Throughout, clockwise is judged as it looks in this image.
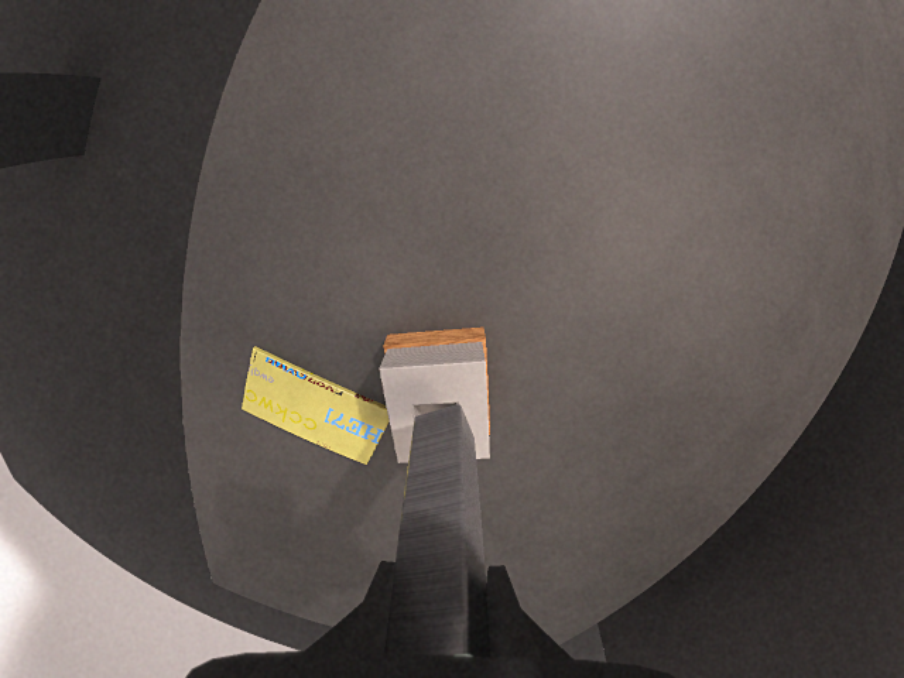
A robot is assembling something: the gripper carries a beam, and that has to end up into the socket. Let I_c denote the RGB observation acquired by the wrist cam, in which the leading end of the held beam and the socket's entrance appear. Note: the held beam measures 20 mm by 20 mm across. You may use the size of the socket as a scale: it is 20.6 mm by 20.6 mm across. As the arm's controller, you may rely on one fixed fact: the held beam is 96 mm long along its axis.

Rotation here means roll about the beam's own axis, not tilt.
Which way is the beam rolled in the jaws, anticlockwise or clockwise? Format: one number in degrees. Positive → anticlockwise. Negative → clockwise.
+22
